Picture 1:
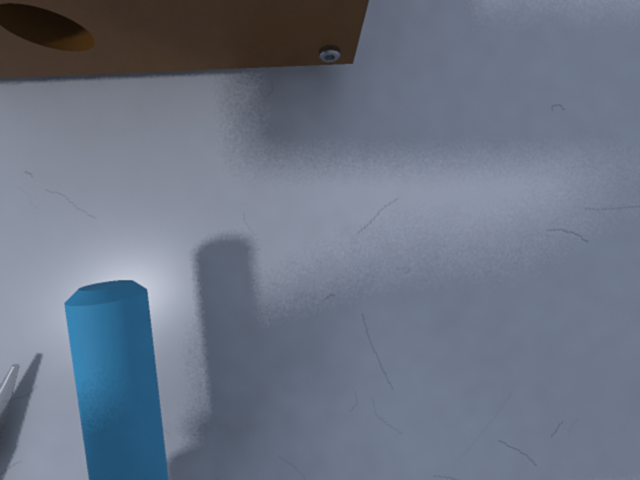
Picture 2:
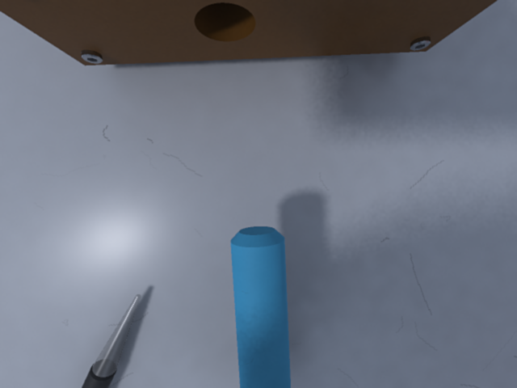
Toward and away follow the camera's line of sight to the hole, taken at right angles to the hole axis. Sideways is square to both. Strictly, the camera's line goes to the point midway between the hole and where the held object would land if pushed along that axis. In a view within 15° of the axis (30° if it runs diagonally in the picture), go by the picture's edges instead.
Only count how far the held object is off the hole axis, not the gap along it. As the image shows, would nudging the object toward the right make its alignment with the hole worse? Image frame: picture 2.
Yes
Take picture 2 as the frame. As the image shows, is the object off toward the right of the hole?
Yes
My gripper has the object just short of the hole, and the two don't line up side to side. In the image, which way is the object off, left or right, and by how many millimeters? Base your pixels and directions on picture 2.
Right, 4.2 mm
